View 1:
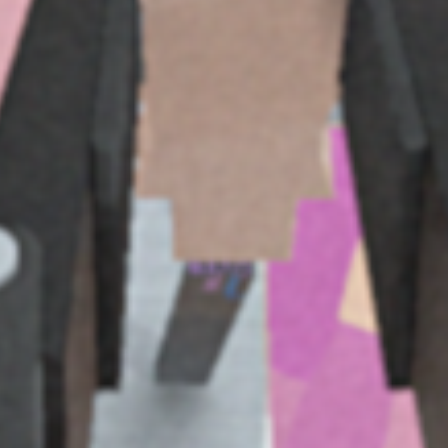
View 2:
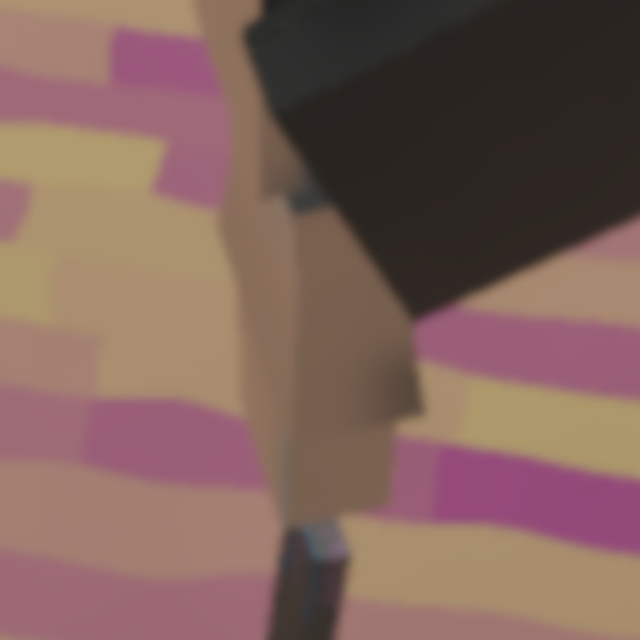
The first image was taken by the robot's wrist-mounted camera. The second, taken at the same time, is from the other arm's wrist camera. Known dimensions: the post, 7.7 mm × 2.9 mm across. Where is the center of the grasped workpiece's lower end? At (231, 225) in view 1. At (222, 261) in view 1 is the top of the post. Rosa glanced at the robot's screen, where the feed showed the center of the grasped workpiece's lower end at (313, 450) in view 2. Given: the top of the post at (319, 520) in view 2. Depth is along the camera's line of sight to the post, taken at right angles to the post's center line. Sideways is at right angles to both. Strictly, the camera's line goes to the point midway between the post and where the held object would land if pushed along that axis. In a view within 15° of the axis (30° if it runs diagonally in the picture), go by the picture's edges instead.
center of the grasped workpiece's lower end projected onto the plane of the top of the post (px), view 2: (302, 522)
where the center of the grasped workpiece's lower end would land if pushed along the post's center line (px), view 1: (223, 249)
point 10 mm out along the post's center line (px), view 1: (233, 231)
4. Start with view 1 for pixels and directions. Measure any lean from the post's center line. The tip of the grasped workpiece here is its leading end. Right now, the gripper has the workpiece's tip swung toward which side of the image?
Right
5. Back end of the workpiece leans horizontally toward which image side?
Left
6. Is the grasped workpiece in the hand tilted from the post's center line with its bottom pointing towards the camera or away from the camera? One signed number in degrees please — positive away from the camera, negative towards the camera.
-4.9
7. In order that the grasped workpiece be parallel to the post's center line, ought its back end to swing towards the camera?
yes
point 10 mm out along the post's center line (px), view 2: (335, 427)
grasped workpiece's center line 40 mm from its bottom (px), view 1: (240, 18)
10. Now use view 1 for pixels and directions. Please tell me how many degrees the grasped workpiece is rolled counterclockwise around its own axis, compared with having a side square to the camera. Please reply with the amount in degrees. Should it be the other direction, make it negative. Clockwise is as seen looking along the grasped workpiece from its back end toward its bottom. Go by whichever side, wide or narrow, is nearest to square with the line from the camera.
+3.0
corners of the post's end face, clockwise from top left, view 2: (288, 487), (324, 482), (352, 554), (315, 560)
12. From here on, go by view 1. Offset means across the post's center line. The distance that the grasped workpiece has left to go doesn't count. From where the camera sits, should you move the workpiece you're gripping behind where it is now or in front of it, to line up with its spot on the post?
In front
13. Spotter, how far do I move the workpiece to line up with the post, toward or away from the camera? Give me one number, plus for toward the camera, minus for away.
+1 mm
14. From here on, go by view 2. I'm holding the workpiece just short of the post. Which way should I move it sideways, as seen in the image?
Right.
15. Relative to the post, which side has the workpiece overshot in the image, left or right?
Left
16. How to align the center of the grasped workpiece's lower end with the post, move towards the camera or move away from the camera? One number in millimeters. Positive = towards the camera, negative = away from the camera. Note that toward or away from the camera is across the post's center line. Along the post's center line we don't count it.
0
